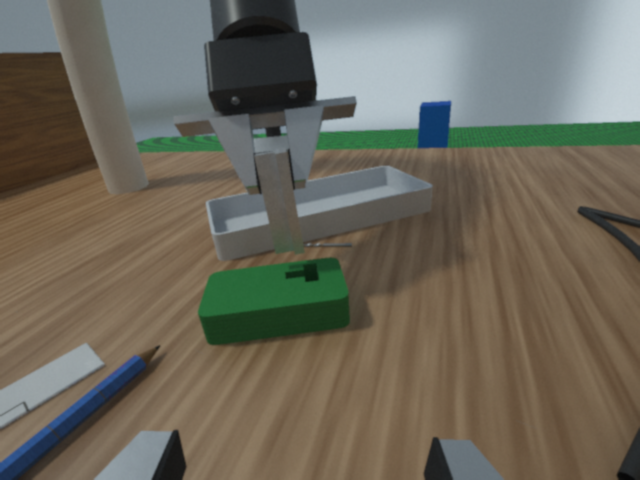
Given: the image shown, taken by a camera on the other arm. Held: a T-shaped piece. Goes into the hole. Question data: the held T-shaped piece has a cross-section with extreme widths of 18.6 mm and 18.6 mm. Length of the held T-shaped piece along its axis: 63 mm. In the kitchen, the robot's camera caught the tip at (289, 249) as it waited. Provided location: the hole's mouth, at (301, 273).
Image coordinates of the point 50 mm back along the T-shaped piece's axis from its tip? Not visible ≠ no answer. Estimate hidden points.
(274, 175)

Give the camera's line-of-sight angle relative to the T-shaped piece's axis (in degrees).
66°

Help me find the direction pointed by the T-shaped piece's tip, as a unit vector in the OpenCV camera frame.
[0.16, 0.91, 0.39]

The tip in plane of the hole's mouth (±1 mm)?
no

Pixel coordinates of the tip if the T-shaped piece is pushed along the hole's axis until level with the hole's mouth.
(292, 265)

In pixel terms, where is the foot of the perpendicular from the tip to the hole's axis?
(299, 257)

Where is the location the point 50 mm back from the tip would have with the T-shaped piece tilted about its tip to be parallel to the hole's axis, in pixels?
(279, 175)

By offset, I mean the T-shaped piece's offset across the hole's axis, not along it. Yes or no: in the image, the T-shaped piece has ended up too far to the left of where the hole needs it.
Yes

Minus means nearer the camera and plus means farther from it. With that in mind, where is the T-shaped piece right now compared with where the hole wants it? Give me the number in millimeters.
+11.2 mm

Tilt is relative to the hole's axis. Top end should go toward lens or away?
toward

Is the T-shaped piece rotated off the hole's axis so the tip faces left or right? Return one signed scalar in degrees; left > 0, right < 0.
-3

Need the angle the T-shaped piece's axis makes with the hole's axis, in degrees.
5°
